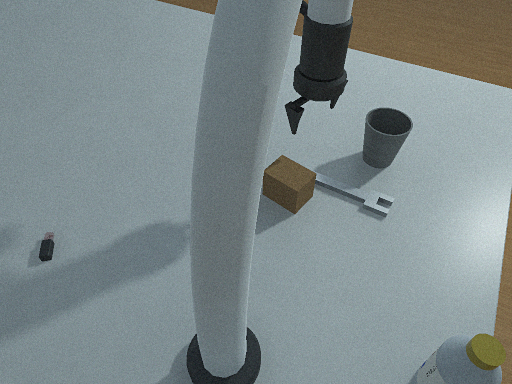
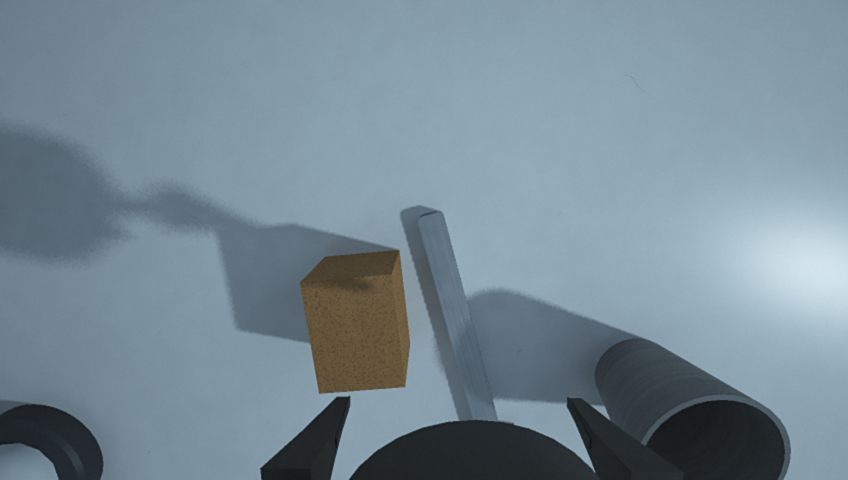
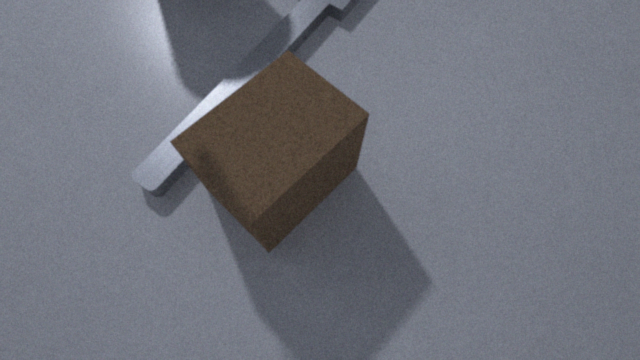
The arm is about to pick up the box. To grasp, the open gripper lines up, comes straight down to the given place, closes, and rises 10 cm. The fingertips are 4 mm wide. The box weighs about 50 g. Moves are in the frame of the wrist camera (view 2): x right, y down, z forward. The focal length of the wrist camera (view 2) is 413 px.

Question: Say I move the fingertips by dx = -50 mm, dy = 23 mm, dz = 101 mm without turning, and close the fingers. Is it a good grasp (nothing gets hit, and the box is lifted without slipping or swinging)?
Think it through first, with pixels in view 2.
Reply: Open fingertips: (300, 374) and (433, 374)
Their height above the table: 33 mm
Way in: clear.
The fingers overlap it by 23 mm from their tips.
They meet a corner or a slope.
That's too steep for friction to hold.
Answer: No.
